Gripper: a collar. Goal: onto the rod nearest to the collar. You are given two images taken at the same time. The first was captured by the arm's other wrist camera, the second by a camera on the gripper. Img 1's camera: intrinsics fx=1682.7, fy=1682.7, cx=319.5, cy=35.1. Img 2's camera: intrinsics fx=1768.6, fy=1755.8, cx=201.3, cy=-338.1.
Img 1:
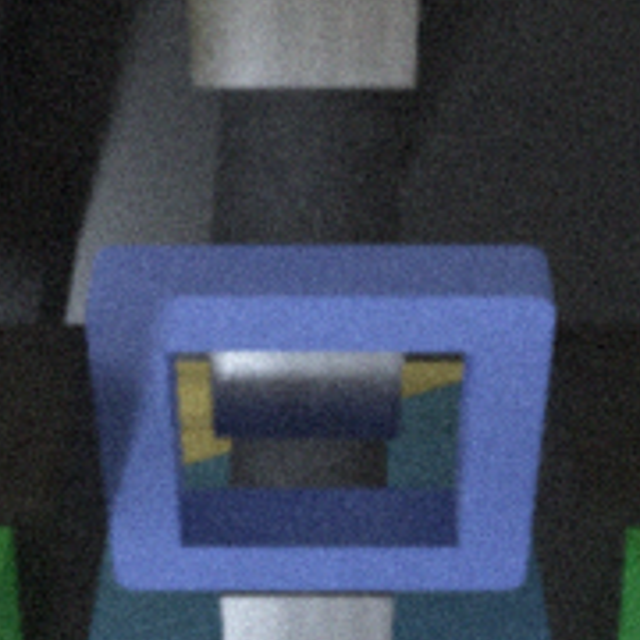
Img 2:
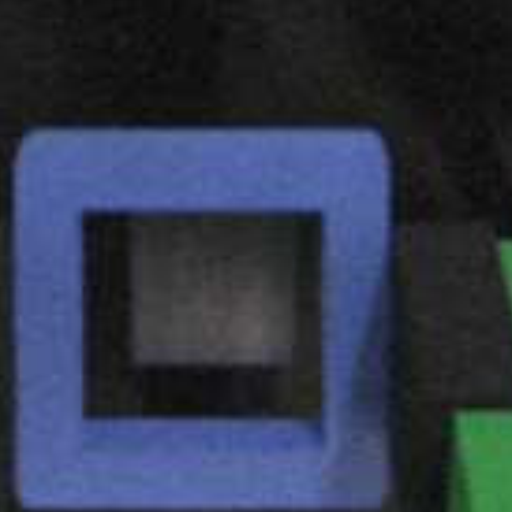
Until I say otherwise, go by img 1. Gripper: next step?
It's lined up and straight, so guide it straight on.
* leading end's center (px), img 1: (320, 397)
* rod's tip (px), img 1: (305, 375)
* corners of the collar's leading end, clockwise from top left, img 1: (91, 241), (548, 241), (516, 531), (123, 531)
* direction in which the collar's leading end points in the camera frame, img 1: [0.00, -0.59, 0.81]
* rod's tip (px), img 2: (213, 284)
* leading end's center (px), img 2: (201, 303)
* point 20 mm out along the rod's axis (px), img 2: (216, 430)
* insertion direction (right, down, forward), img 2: [0.00, -0.07, 1.00]
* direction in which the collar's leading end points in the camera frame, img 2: [0.00, -0.07, 1.00]
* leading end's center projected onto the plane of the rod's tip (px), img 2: (201, 290)
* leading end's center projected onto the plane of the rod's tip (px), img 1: (319, 370)

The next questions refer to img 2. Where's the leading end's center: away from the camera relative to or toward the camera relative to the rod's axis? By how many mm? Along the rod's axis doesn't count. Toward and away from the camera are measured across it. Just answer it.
0.4 mm away
